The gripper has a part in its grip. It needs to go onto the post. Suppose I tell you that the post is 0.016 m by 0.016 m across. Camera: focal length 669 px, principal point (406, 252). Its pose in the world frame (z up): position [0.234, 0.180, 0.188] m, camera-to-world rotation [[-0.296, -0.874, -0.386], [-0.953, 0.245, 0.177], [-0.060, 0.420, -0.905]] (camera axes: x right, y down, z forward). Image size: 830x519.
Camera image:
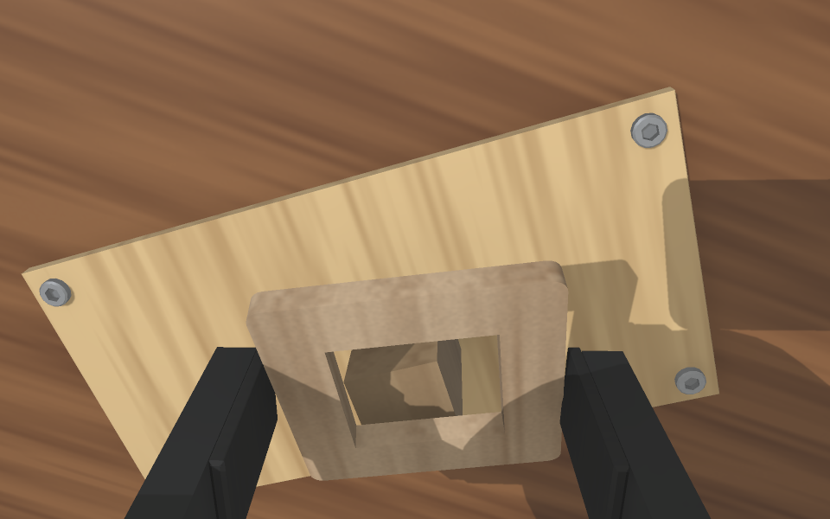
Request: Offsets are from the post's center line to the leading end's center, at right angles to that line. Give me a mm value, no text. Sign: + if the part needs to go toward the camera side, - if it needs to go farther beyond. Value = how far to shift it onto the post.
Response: -13.3

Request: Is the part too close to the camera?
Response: Yes.

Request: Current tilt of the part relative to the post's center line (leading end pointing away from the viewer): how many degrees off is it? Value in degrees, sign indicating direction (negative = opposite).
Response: -16

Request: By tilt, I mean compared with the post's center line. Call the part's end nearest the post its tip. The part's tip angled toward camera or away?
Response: toward

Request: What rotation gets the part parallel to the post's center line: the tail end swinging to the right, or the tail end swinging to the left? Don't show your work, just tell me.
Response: left

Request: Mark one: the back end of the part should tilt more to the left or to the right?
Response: left

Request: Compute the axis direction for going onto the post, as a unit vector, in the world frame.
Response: [0.00, 0.00, -1.00]

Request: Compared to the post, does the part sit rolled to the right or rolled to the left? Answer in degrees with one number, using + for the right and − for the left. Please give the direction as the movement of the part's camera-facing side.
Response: 10

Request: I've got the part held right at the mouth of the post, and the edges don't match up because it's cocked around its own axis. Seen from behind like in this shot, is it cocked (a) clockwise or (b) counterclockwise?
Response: a

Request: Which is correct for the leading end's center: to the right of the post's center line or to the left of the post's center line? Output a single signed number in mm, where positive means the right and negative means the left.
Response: 2.0

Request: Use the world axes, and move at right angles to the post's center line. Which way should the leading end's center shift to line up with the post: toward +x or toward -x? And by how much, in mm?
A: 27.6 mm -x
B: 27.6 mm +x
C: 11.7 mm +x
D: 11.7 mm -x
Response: D

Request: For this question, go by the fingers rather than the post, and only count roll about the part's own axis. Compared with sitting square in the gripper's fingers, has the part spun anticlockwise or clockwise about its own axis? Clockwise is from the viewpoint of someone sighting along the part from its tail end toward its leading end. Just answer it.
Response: anticlockwise

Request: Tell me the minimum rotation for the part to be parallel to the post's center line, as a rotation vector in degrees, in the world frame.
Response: [0, 17, 0]
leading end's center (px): (420, 373)
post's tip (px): (404, 410)
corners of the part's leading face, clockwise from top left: (247, 291), (562, 257), (555, 437), (315, 459)
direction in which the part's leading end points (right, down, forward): [-0.02, -0.66, 0.75]
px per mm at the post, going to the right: 6.0
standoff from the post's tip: 7.9 mm
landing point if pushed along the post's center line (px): (422, 344)
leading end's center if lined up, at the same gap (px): (401, 442)
